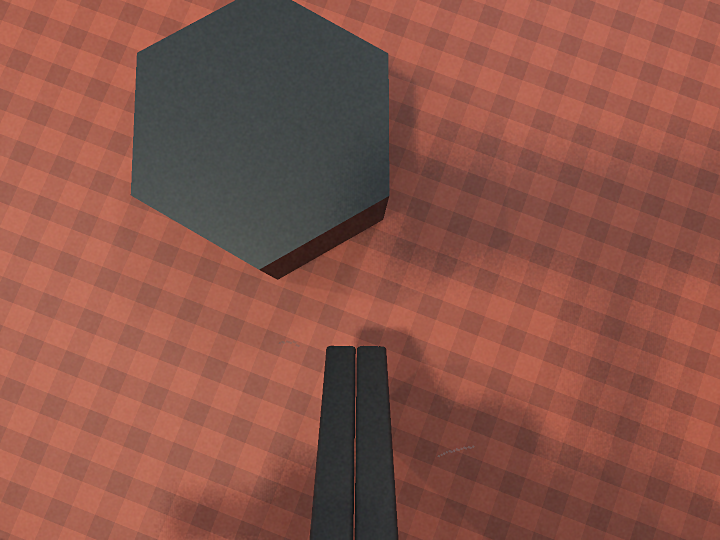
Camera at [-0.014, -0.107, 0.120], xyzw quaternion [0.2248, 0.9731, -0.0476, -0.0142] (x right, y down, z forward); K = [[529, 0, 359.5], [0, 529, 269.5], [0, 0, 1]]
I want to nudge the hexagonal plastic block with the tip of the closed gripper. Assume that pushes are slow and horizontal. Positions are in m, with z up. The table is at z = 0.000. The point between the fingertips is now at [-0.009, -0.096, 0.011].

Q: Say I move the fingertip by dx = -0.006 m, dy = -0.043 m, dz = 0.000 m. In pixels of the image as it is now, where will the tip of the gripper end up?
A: [293, 183]

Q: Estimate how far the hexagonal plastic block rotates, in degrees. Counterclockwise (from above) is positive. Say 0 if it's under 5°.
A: 0
